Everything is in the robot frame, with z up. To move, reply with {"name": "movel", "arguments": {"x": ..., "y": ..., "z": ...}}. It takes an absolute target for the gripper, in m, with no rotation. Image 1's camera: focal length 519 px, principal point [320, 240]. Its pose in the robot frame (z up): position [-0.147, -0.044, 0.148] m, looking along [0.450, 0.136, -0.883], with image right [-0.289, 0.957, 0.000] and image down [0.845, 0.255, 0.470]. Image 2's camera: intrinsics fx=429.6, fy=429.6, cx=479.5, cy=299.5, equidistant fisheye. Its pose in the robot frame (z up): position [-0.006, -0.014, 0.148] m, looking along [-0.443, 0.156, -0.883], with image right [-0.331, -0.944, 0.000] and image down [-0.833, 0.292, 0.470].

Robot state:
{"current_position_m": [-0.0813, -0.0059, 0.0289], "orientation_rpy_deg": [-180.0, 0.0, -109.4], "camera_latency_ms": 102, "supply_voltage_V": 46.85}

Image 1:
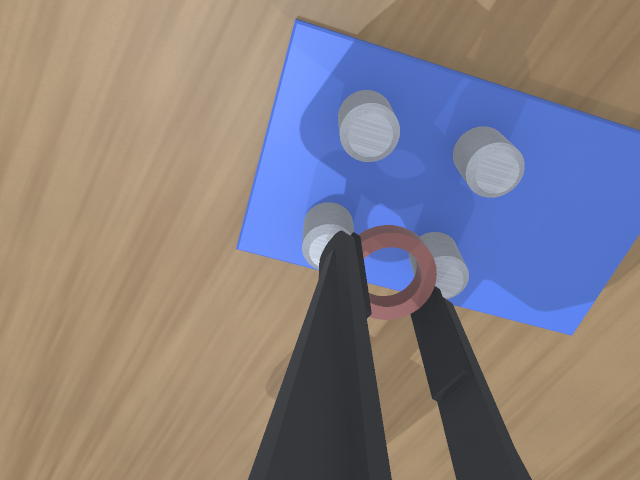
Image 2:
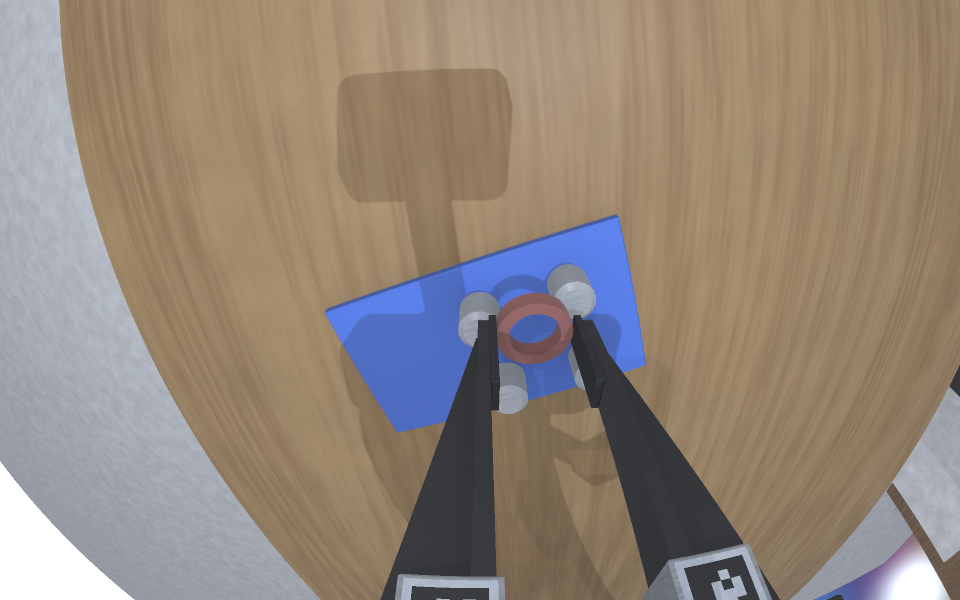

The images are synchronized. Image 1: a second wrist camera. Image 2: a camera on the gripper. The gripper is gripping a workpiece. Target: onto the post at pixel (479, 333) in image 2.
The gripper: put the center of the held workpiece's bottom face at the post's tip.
{"name": "movel", "arguments": {"x": -0.0805, "y": 0.0124, "z": 0.0267}}

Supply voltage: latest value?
46.85 V
